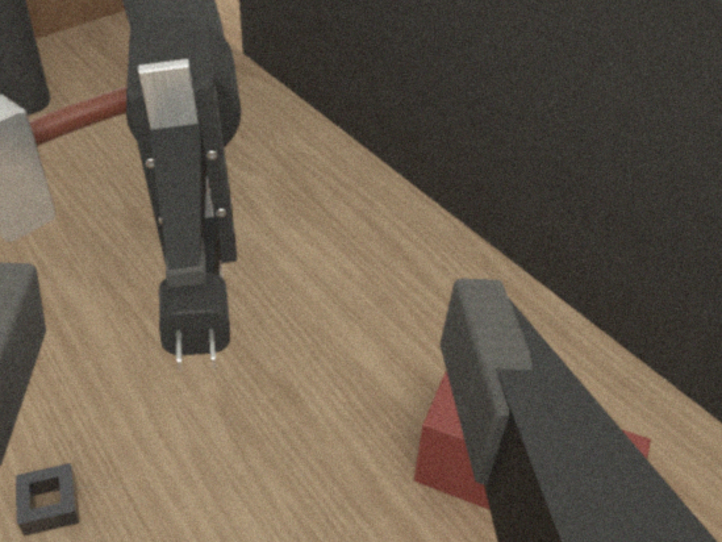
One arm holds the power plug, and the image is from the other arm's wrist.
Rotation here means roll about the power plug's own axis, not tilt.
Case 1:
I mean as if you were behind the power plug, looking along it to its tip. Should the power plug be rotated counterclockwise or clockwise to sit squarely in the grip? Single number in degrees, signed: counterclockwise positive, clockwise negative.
-5

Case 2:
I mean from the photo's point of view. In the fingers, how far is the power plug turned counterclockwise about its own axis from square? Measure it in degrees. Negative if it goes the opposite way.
-5
